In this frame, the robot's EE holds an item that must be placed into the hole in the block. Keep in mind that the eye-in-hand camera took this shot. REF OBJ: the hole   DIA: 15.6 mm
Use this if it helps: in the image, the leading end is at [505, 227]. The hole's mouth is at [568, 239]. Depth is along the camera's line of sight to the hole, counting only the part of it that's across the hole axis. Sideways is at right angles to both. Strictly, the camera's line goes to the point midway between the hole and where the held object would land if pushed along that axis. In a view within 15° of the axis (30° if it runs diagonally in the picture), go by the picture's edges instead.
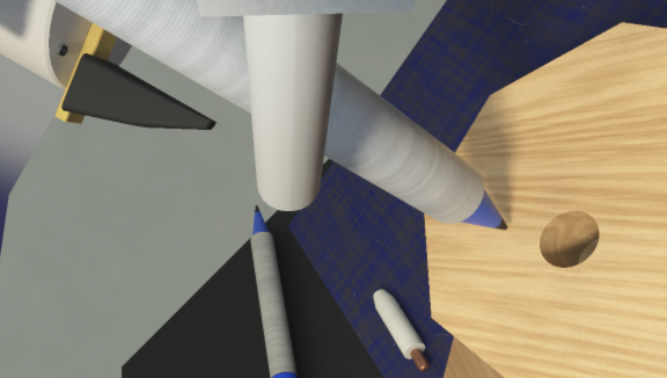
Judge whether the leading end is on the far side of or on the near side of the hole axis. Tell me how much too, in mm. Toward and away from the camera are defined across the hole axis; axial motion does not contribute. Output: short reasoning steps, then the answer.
Leading end at [505, 227], hole at [568, 239]
Gap along the axis ≈ 4.9 mm
Pushed straight in, it lands at [514, 232]
Its miss has a component of 47.3 px to the far side
Scale that way ≈ 3.19 px/mm
Offset = 47.3 / 3.19 = 14.8 mm
Answer: far side, 14.8 mm
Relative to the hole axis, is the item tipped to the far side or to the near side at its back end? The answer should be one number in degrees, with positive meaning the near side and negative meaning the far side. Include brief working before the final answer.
If it were straight, the item would be seen about 37° from end-on
It's seen about 29° from end-on
Its back end leans 37 - 29 = 8° to the near side, so its leading end points to the far side
Answer: 8
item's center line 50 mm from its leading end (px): [409, 164]
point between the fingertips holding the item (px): [285, 97]
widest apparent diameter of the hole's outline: 63 px
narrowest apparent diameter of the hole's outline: 52 px
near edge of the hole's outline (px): [592, 253]
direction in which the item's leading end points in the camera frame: [0.68, 0.22, 0.69]
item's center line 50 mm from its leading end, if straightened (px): [386, 159]
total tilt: 8 deg
